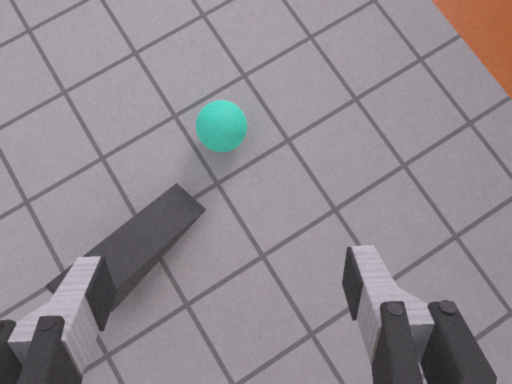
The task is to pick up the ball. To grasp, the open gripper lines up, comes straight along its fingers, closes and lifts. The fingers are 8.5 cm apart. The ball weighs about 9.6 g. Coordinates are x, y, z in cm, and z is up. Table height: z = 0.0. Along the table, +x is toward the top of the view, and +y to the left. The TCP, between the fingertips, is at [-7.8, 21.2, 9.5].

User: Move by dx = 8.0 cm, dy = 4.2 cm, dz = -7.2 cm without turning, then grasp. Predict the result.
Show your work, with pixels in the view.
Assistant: Open fingertips: [94, 133] and [238, 128]
Their height above the table: 2.3 cm
Way in: a finger hits the ball at [239, 128].
Answer: A finger hits the ball on the way in.

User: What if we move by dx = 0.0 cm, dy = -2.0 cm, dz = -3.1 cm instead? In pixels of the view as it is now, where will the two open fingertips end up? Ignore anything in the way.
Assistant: [181, 273] and [372, 265]

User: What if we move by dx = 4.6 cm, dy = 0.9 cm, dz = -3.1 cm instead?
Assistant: [123, 172] and [304, 165]
